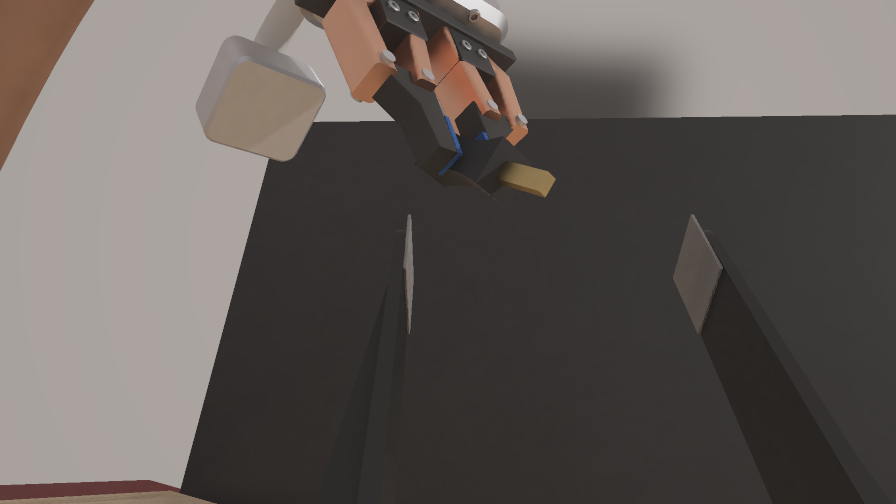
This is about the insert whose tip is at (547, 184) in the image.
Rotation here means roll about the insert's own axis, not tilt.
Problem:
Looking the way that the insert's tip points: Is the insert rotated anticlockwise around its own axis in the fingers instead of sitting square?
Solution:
Yes

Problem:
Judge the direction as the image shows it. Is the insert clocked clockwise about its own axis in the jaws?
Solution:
Yes

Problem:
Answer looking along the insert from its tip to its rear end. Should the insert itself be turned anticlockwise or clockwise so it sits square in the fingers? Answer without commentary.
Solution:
Anticlockwise
